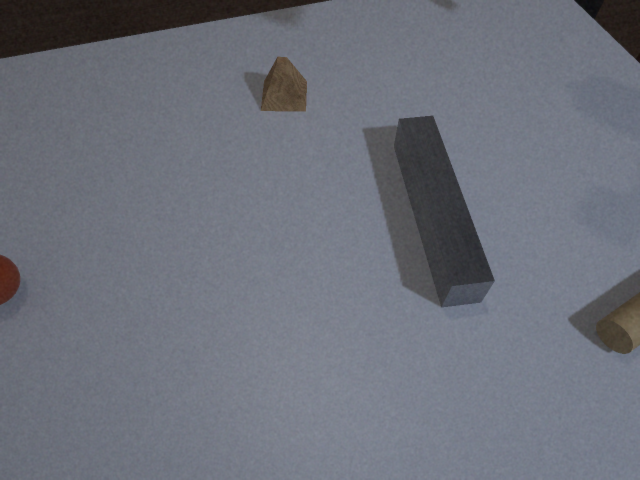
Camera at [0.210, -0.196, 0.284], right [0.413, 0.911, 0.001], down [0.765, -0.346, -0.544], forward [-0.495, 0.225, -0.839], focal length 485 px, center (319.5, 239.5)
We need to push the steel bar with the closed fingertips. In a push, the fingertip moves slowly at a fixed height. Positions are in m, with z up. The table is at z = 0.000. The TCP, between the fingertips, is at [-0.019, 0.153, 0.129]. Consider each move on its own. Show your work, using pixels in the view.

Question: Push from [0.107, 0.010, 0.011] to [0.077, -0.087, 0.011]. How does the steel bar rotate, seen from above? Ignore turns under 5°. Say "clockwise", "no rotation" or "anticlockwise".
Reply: Center of mass: [436, 203]
Path: [536, 236] to [388, 253]
Looking along the push, its line passes 0.034 m left of the center of mass.
Pushing on the left turns it clockwise.
Answer: clockwise

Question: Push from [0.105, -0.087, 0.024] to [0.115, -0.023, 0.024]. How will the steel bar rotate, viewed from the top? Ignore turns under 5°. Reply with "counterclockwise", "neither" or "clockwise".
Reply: Center of mass: [436, 203]
Path: [413, 278] to [509, 253]
Looking along the push, its line passes 0.055 m right of the center of mass.
Pushing on the right turns it counterclockwise.
Answer: counterclockwise

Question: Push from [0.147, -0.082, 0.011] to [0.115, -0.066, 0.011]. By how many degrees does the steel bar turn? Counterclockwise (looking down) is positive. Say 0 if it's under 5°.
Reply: Center of mass: [436, 203]
Path: [452, 343] to [446, 288]
The line of the push goes through the center of mass.
That leaves almost no lever to turn it.
Answer: 0
